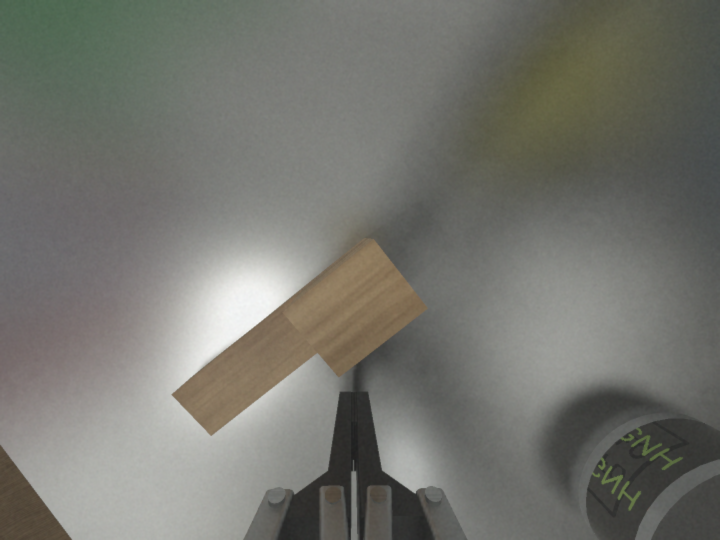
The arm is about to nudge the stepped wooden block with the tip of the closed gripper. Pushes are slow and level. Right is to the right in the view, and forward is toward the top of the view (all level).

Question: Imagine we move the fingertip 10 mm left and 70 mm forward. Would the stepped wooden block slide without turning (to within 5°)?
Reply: No.

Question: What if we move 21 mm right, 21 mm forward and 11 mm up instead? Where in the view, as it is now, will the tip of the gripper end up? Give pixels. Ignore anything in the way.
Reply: [405, 380]

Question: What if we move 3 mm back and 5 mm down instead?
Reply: [353, 412]

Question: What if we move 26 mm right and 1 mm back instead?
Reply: [410, 413]
